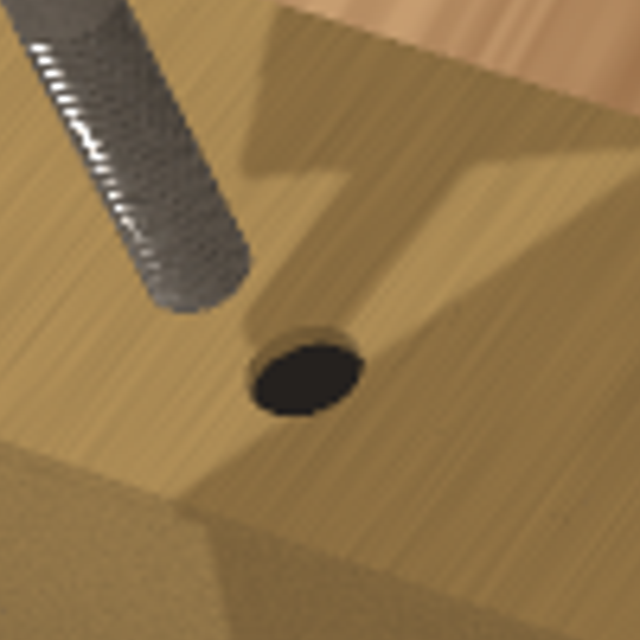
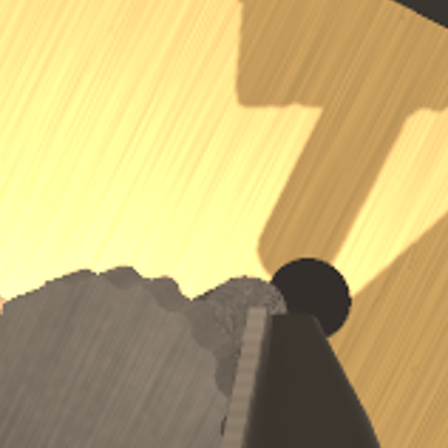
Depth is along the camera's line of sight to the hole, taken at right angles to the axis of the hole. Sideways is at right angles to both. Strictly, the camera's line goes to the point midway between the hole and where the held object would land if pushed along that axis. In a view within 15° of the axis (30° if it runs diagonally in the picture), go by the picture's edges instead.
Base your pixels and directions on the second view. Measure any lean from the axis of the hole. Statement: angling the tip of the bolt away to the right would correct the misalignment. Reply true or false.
false

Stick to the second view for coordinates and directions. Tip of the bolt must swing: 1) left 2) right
1

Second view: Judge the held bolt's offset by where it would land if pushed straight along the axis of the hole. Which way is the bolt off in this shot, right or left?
It's off to the left.

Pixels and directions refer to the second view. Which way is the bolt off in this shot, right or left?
It's off to the left.
